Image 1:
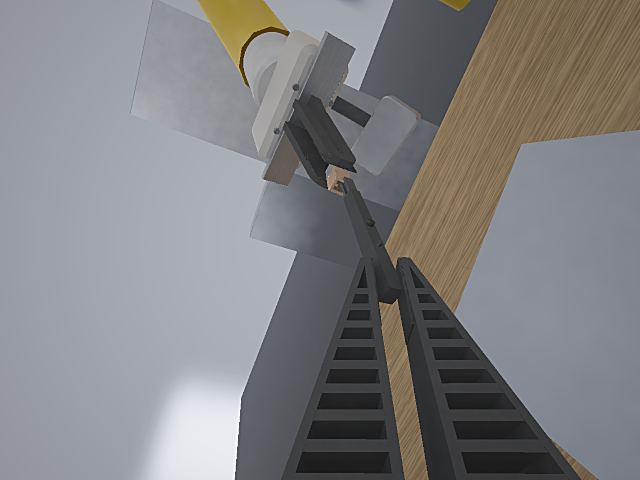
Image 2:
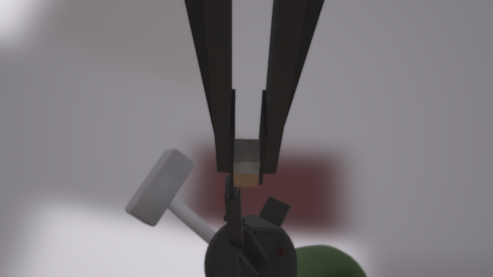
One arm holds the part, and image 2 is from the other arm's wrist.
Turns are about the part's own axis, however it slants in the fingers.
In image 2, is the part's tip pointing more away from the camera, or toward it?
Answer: toward
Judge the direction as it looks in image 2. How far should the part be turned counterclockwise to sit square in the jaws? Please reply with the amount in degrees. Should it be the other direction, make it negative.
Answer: -27
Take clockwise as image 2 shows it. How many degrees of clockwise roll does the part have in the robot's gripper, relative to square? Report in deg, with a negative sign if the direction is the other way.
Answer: -27
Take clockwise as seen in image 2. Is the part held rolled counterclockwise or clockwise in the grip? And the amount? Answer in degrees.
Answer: 27° counterclockwise
